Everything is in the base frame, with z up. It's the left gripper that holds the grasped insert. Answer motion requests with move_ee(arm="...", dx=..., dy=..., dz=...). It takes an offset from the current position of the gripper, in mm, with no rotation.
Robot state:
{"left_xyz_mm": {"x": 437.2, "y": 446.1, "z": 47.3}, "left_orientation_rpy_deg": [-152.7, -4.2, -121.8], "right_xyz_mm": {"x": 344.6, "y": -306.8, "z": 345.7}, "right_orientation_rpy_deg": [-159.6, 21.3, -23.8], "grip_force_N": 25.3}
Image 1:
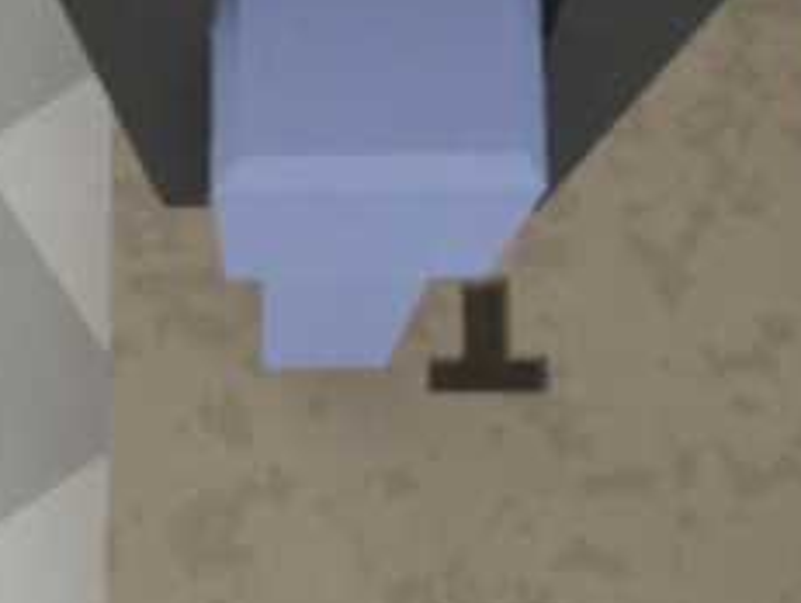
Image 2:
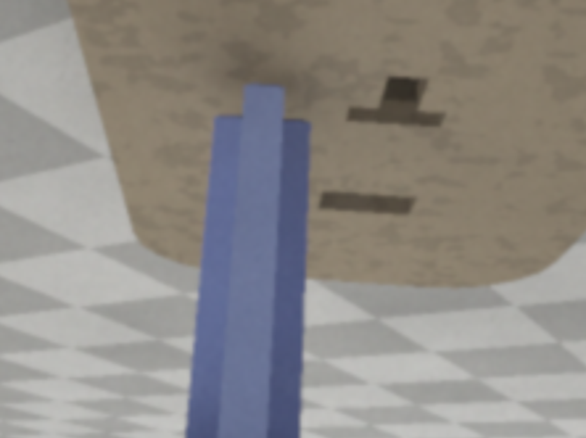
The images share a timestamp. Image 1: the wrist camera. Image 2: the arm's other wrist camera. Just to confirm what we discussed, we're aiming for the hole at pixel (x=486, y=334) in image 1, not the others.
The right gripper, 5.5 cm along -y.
move_ee(arm="right", dx=0.0, dy=-55.0, dz=0.0)
